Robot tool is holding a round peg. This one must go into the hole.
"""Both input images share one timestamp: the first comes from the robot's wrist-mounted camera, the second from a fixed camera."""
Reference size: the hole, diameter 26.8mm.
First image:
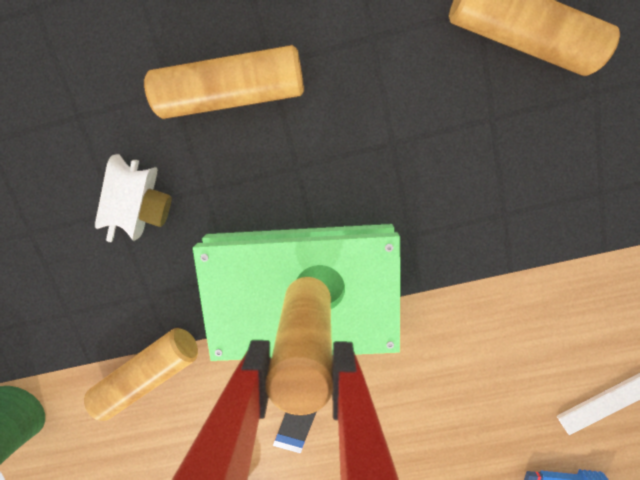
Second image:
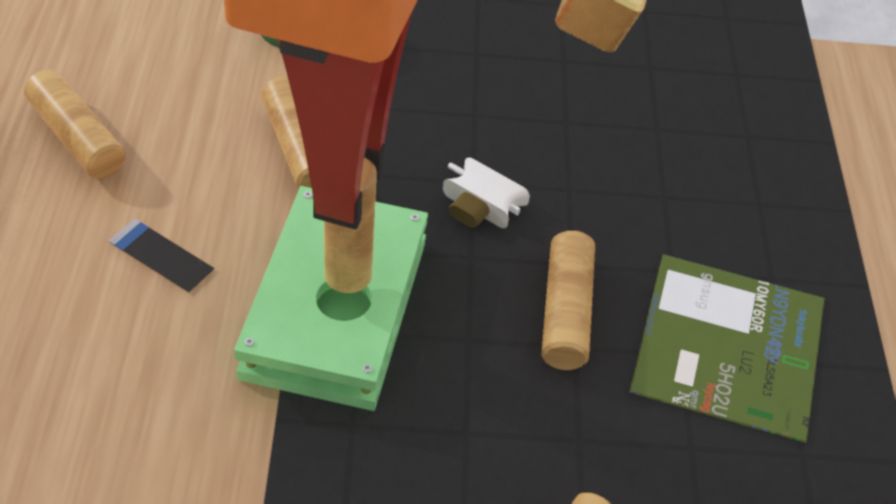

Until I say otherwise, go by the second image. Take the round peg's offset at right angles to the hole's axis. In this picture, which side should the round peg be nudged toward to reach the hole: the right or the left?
It should be nudged toward the left.
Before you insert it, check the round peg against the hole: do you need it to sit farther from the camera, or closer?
Closer
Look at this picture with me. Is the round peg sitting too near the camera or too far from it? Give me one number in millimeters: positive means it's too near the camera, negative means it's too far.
-5.6 mm
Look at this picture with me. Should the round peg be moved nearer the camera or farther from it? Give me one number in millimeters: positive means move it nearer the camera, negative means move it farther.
+5.6 mm
